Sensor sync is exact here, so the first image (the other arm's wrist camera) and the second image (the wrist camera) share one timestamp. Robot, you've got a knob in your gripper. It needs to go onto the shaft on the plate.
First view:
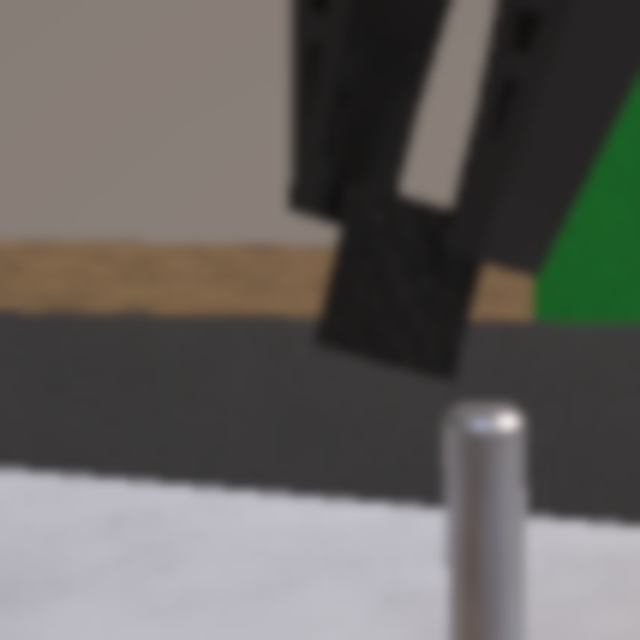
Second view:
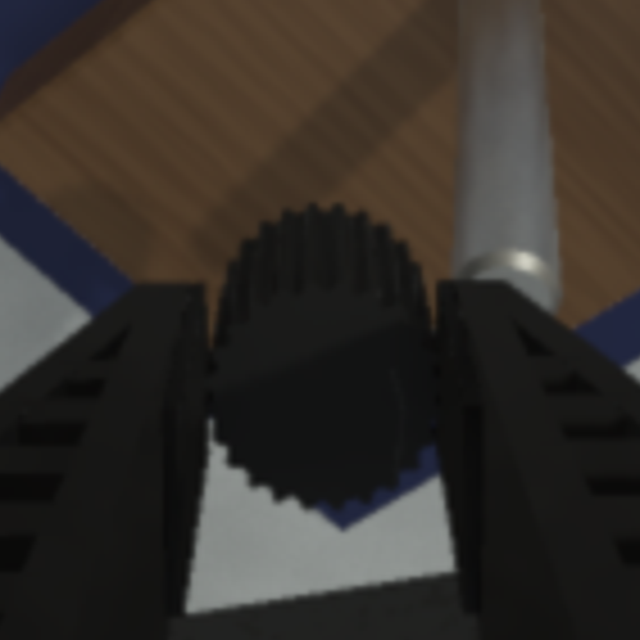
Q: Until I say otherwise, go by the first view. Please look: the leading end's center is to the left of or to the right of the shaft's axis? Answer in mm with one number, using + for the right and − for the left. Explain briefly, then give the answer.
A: Leading end at (384, 362), shaft at (483, 410)
Gap along the axis ≈ 3.0 mm
Pushed straight on, it lands at (385, 388)
Its miss has a component of 97.2 px to the left
Scale that way ≈ 8.96 px/mm
Offset = 97.2 / 8.96 = 10.8 mm
=> -10.8

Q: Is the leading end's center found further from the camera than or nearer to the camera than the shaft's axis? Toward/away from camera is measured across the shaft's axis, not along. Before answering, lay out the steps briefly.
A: The first view: leading end at (384, 362), shaft at (483, 410)
The second view: leading end at (323, 301), shaft at (506, 301)
Let g be the gap along the axis, d the offset away from the first view's camera, and s the offset to the right in the first view
s ≈ -10.8 mm
In the first view it looks 5.5 mm out along the axis: 0.96 g + 0.27 d + 0.01 s = 5.5
In the second view it looks 0.0 mm out along the axis: 0.64 g - 0.64 d - 0.42 s = 0.0
Solving: g = 3.0 mm, d = 10.1 mm
=> Further

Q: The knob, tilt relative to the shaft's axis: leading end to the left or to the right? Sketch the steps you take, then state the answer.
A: Leading end at (384, 362)
10 mm back along its center line: (405, 275)
If it were straight, that would be at (380, 274)
The difference has a component of 24.4 px to the right
At about 9.0 px/mm, that's 24.4 / 9.0 = 2.7 mm
Its tail end leans asin(2.7 / 10) = 16° that way, so its leading end points to the left
=> Left

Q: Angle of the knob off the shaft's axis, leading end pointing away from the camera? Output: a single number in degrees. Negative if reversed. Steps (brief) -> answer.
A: If it were straight, the knob would be seen about 76° from end-on
It's seen about 88° from end-on
Its tail end leans 88 - 76 = 12° further from the camera, so its leading end points nearer to the camera
=> -12
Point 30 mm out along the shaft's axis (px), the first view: (477, 127)
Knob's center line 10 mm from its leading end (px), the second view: (324, 351)
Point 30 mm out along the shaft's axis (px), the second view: (514, 609)
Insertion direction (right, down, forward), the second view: [0.08, -0.45, 0.89]
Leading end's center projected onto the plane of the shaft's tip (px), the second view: (326, 277)
